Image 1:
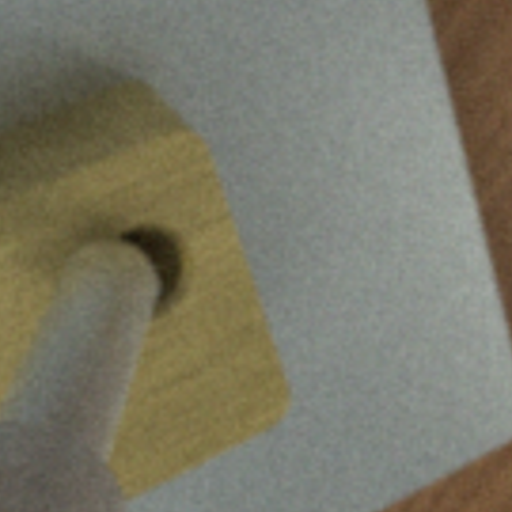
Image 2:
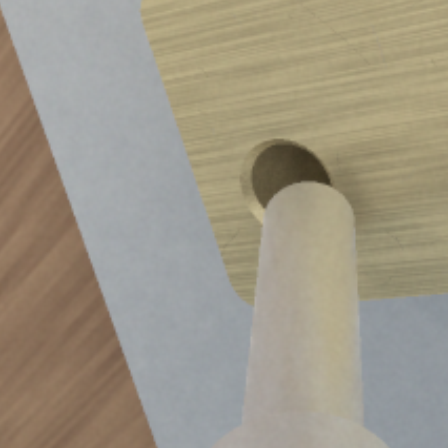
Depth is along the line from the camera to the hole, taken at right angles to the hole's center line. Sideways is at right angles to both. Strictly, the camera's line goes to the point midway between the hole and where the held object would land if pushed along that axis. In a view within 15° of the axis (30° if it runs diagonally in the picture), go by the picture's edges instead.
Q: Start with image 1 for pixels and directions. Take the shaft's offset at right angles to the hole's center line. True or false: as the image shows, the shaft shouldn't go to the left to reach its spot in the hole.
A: True
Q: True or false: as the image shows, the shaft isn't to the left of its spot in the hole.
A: False
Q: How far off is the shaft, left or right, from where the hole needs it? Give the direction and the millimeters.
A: 4 mm left
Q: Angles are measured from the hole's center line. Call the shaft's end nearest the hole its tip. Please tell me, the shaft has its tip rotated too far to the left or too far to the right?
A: Too far to the right.
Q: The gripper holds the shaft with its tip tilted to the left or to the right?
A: The tip is tilted to the right.
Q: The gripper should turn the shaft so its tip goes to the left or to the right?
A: So the tip goes to the left.
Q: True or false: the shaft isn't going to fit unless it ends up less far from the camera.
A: False
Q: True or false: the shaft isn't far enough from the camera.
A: True
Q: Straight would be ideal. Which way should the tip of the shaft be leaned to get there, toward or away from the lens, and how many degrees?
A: Toward the lens, 12.7°
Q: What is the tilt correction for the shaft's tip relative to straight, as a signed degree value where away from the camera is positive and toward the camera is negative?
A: -12.7°
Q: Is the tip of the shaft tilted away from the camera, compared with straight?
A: Yes
